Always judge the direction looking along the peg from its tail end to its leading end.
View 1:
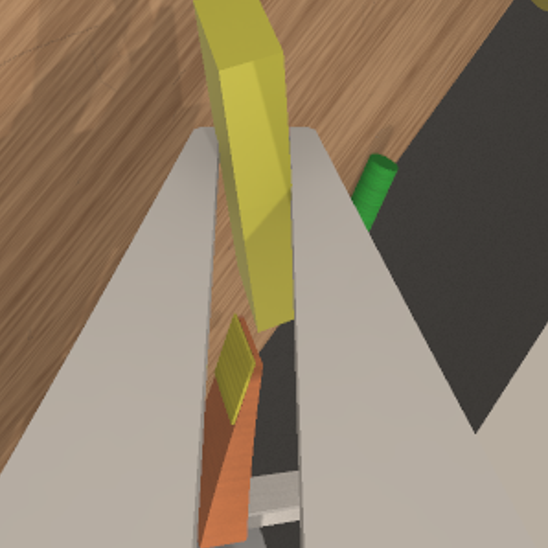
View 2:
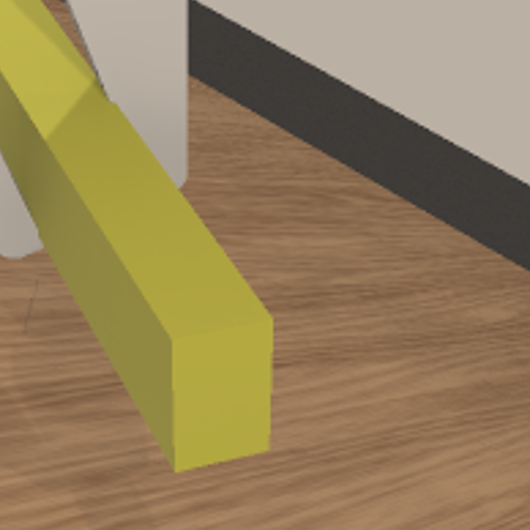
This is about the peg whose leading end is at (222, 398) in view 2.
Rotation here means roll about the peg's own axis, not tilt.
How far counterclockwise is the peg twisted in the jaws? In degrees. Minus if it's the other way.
18.2
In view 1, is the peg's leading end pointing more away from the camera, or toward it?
Away
